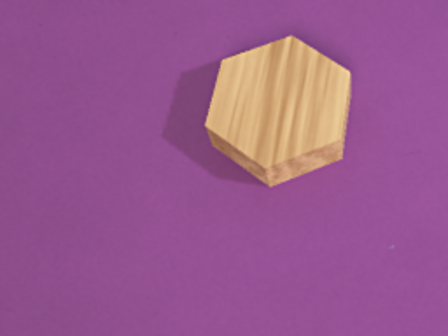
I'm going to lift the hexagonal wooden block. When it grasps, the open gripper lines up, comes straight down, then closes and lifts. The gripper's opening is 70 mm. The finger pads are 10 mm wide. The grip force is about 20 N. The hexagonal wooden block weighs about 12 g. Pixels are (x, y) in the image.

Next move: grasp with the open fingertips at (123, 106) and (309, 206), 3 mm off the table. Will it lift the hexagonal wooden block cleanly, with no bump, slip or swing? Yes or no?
No
